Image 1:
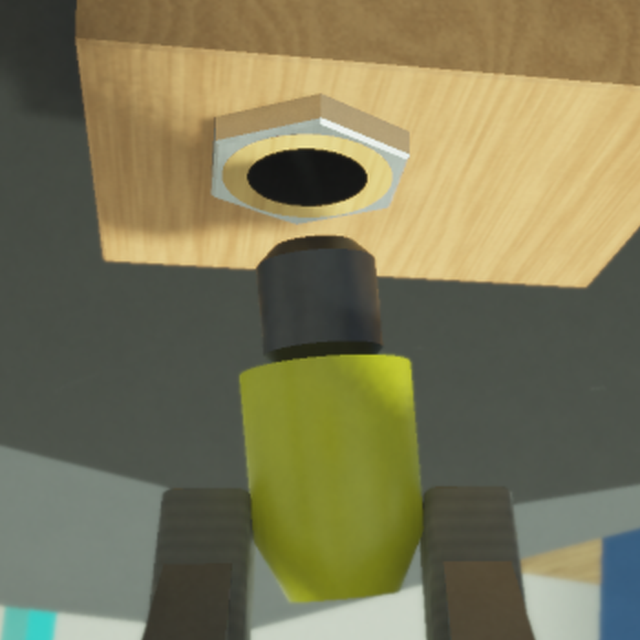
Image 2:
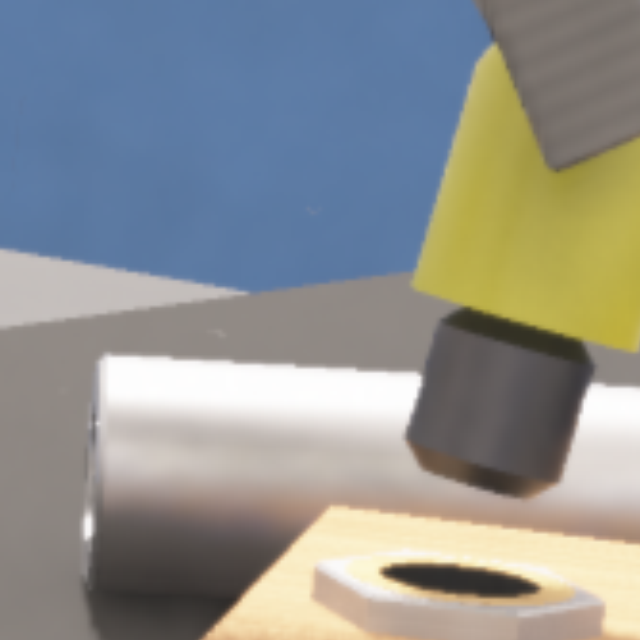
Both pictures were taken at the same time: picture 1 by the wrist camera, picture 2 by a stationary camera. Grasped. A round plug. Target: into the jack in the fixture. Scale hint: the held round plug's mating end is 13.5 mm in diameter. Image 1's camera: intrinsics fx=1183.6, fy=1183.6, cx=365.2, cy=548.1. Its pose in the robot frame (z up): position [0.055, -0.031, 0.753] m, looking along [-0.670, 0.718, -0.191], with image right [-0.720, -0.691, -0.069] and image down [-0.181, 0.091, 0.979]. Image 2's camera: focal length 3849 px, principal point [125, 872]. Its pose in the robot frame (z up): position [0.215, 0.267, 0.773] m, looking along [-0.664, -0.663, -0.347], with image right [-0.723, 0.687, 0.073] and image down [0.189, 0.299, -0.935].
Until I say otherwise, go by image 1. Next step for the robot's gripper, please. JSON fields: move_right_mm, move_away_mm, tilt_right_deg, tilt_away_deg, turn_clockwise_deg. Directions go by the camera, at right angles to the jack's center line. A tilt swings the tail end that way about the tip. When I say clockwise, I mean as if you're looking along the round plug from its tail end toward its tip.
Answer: {"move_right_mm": -0.7, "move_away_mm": -0.3, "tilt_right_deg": -5, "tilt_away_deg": -10, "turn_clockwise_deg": 0}
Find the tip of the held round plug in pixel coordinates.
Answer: [314, 246]
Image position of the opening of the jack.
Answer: [307, 178]
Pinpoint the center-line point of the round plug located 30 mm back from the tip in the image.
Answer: [337, 511]
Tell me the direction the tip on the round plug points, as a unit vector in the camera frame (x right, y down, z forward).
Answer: [-0.09, -1.00, 0.00]
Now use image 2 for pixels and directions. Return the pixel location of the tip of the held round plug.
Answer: [474, 483]
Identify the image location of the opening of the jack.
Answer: [459, 580]
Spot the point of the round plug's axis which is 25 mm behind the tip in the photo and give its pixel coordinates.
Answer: [563, 188]
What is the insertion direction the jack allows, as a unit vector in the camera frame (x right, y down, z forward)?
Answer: [-0.09, 0.96, 0.27]
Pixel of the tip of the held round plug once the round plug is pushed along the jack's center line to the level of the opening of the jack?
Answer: [463, 578]
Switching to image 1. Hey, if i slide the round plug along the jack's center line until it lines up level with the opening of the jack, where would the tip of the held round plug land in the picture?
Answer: [313, 180]
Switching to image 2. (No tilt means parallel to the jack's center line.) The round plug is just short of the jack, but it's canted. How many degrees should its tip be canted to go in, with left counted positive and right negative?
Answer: -10°
